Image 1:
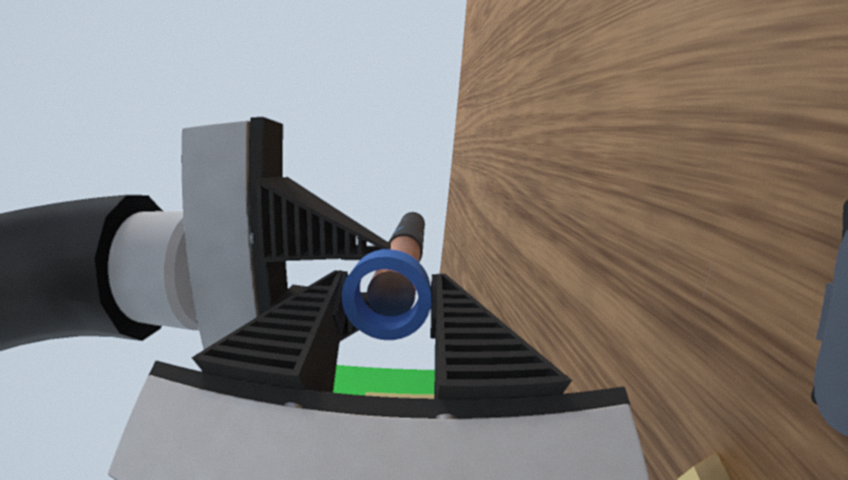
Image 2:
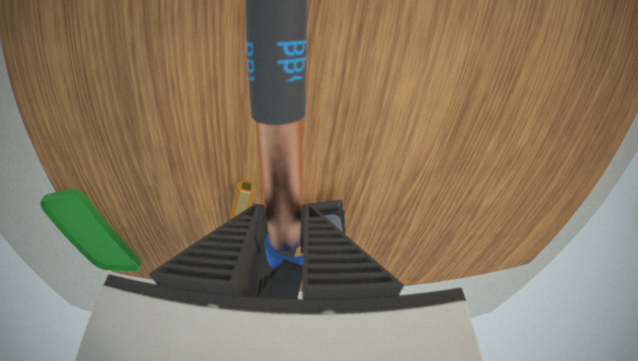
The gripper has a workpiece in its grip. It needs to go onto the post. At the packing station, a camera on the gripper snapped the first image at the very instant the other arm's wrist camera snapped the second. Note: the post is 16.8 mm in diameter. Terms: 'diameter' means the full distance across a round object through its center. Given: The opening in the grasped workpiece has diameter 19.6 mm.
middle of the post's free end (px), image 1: (390, 294)
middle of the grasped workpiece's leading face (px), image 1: (389, 289)
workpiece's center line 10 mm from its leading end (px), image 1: (386, 300)
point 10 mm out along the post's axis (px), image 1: (387, 305)
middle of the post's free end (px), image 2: (286, 238)
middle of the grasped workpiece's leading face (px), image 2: (291, 241)
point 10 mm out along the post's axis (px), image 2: (287, 251)
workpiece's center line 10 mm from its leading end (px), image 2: (292, 254)
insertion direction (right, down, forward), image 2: [0.03, -0.82, -0.57]
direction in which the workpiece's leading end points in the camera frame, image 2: [0.03, -0.82, -0.57]
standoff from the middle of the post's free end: 2.2 mm
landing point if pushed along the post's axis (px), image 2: (291, 238)
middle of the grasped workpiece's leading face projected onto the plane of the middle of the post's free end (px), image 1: (390, 287)

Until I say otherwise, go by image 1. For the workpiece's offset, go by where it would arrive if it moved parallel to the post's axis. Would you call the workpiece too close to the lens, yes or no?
Yes

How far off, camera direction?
2.5 mm too close to the camera.

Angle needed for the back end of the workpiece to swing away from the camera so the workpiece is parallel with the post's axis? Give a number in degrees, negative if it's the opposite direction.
0

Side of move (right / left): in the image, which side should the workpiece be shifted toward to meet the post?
Right

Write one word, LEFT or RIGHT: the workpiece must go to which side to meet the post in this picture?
RIGHT

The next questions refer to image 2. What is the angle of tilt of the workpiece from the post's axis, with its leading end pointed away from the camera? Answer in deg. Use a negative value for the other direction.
0

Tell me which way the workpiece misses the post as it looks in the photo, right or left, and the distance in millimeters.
Right, 2.6 millimeters

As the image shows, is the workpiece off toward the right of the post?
Yes
